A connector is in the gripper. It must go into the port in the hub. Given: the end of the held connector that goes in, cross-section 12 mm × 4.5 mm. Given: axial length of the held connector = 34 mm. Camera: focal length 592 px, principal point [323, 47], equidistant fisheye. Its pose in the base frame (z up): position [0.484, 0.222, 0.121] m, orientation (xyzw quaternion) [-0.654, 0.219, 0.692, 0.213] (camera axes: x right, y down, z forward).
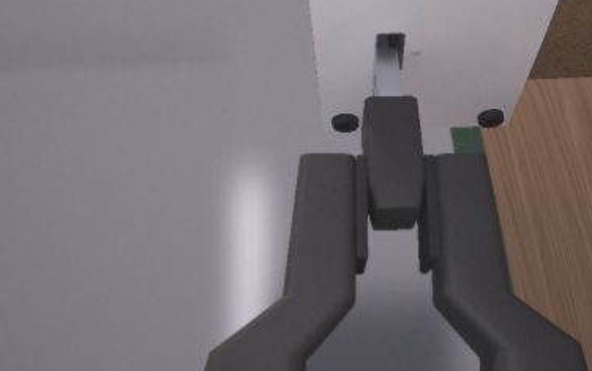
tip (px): [383, 65]
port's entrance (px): [389, 52]
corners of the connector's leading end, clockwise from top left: [374, 47], [397, 47], [392, 82], [371, 82]
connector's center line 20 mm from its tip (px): [390, 150]
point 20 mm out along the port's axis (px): [394, 141]
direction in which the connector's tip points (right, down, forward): [-0.01, -0.78, 0.62]
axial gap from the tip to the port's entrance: 0.5 mm
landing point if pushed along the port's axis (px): [383, 63]
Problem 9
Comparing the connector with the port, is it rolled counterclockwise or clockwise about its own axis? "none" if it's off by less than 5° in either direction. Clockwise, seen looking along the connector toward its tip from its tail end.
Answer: none
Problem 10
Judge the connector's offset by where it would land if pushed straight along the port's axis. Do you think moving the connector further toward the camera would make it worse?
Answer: No
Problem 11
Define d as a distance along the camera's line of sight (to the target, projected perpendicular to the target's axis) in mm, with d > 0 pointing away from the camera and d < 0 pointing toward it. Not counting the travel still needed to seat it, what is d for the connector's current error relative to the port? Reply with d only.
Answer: 3.9
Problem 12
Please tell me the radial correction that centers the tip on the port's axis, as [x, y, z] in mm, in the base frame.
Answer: [4.0, 0.0, -1.0]
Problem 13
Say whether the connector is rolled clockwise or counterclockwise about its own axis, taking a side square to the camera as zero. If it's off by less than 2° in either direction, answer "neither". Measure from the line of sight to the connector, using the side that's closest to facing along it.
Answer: clockwise
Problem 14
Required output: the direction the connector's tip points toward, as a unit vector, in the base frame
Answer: [-0.05, 1.00, 0.02]
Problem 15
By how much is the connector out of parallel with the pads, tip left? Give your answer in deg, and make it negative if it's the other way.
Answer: 1
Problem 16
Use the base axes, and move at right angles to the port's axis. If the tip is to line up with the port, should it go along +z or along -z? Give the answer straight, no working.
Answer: -z
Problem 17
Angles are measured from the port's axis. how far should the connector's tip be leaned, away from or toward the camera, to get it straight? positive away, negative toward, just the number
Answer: -3°
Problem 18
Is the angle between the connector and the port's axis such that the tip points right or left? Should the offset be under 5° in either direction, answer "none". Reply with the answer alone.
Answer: none
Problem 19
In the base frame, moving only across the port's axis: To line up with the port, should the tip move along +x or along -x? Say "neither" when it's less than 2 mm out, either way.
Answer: +x
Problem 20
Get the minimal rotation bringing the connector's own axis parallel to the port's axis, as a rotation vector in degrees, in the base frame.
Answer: [-1, 0, -3]
